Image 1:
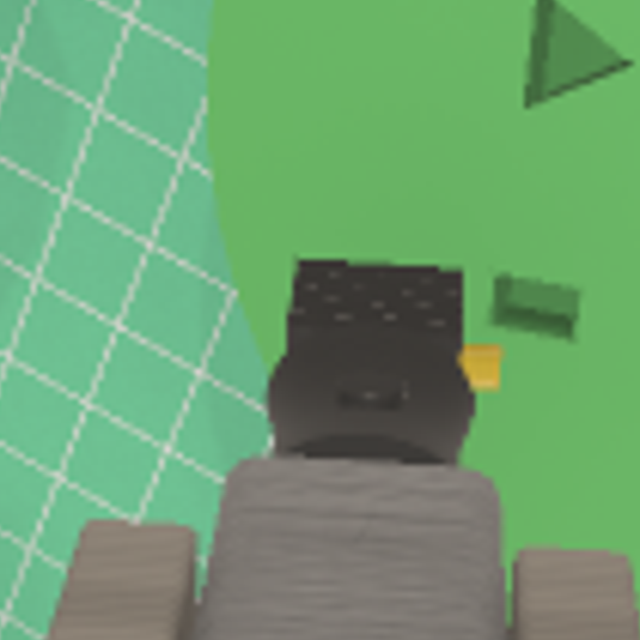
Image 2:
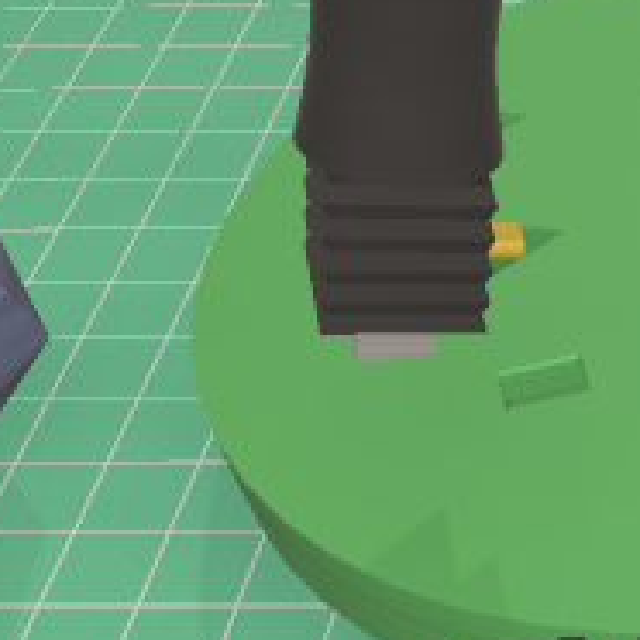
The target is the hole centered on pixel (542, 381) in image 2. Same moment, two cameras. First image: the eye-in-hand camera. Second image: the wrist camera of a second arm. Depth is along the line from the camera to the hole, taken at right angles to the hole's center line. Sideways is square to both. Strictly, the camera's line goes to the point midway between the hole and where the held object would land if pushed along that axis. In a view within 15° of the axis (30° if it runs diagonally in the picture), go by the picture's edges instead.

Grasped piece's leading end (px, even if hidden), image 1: (377, 310)
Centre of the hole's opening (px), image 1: (532, 308)
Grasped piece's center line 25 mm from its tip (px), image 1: (367, 437)
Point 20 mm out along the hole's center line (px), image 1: (458, 389)
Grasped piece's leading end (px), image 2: (393, 346)
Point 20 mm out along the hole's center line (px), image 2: (484, 185)
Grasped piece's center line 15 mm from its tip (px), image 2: (399, 188)
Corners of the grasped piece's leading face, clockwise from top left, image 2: (350, 332), (429, 332), (435, 360), (355, 361)
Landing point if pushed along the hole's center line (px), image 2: (417, 410)
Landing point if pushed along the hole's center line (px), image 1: (406, 284)
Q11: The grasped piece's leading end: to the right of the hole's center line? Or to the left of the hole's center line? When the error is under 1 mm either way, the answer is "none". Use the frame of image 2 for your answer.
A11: Left
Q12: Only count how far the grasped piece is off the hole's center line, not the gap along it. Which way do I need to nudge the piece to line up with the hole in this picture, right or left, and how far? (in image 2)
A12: Right, 10.4 mm
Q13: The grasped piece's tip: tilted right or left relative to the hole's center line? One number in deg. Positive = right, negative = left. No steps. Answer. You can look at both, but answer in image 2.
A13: -17
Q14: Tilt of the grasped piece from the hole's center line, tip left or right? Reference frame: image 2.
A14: Left
